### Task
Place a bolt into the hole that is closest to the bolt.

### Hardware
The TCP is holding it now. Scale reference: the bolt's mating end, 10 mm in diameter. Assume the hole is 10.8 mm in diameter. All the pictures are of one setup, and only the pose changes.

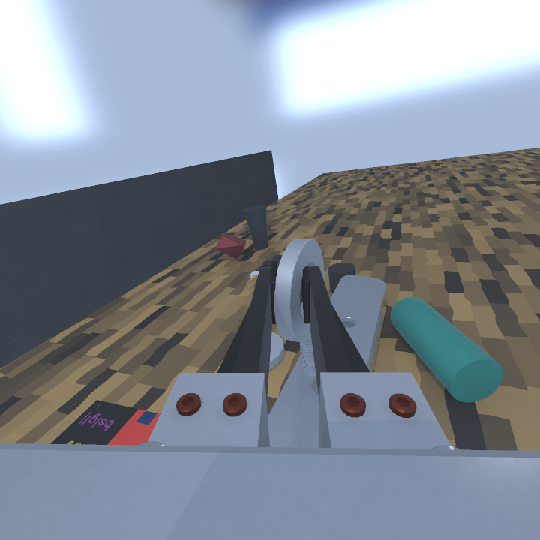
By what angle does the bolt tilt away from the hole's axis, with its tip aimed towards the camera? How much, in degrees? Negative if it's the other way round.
-6.6
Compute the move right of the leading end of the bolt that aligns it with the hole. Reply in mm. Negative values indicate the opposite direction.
4.2
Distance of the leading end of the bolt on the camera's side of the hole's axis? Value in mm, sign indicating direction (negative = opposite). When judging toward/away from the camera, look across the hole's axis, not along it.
-1.6

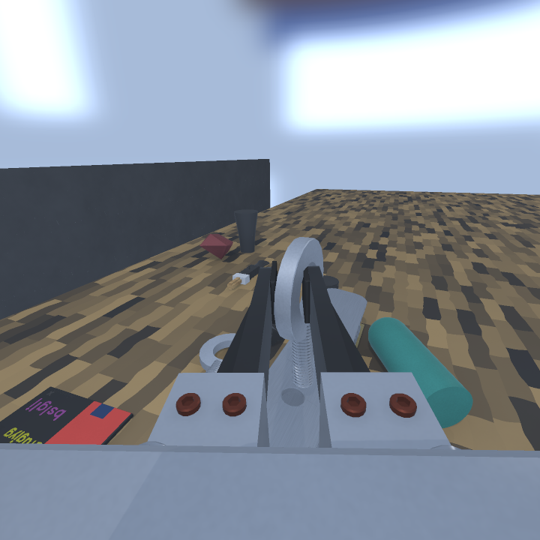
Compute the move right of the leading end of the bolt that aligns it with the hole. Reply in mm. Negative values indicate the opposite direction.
-3.3
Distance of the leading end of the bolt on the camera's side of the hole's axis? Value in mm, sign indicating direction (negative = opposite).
-2.0

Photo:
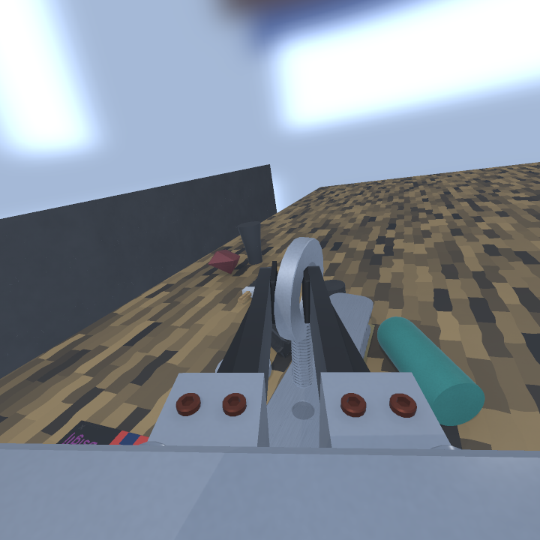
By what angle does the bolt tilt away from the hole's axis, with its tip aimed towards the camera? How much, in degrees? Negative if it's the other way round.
0.0
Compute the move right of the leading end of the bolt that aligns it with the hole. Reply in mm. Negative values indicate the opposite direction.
0.0
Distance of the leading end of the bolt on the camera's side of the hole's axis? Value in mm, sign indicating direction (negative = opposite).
0.0
